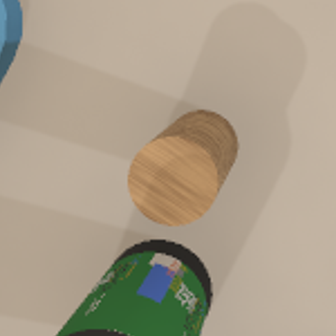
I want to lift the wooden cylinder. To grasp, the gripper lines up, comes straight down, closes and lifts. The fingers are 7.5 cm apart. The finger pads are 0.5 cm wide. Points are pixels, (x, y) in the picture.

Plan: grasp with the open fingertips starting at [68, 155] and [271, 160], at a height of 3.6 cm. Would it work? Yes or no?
Yes
